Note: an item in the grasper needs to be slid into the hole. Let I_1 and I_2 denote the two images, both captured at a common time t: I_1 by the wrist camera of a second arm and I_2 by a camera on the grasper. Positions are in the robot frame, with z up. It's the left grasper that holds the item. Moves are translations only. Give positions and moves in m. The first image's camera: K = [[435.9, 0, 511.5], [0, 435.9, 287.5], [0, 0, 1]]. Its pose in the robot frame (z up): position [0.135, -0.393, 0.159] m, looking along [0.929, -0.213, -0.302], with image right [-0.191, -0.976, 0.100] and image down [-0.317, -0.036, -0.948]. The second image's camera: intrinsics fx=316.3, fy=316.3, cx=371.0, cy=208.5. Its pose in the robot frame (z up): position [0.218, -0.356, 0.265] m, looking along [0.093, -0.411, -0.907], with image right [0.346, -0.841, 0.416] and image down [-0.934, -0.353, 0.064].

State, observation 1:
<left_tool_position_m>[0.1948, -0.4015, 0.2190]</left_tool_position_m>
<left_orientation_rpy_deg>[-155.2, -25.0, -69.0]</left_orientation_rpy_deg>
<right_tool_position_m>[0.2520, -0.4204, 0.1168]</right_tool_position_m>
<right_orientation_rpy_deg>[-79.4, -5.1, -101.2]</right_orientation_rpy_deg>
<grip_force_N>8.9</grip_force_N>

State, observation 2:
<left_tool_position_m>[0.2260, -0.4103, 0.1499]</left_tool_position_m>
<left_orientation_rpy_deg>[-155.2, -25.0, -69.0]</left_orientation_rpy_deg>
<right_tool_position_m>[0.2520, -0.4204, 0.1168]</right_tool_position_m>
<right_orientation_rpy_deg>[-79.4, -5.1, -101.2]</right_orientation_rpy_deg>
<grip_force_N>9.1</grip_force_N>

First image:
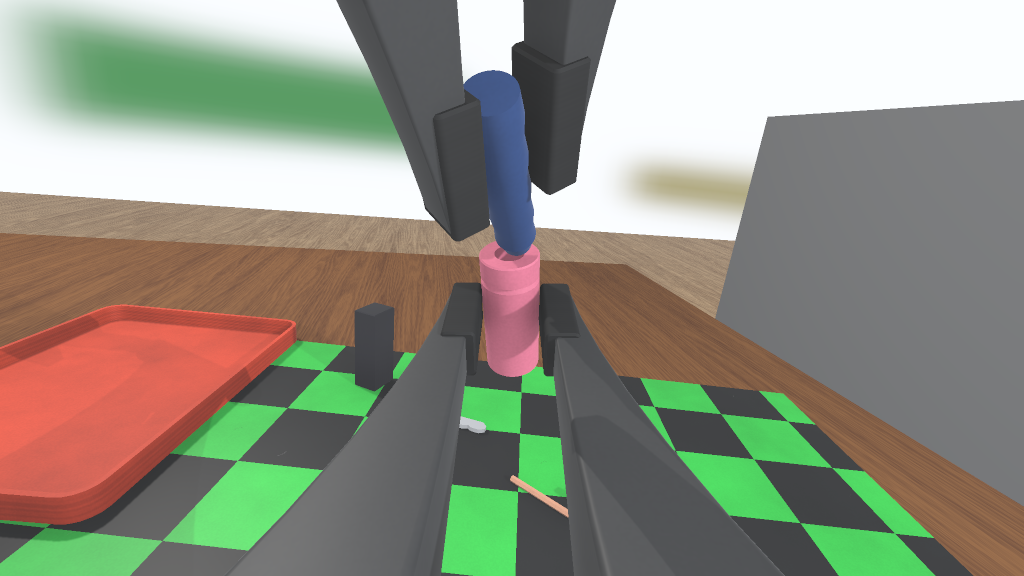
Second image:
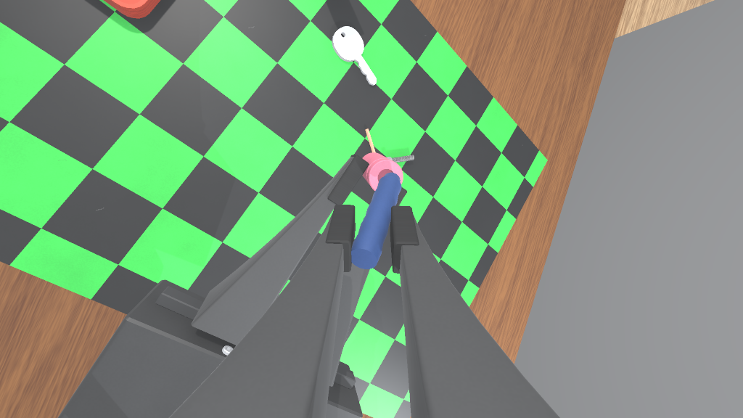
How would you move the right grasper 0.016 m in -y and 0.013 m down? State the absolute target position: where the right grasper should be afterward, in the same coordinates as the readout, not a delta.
[0.2520, -0.4364, 0.1038]
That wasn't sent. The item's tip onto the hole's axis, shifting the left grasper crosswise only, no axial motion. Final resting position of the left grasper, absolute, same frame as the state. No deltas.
[0.2256, -0.4081, 0.1494]
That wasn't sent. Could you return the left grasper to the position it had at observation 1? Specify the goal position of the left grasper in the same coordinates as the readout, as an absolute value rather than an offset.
[0.1948, -0.4015, 0.2190]
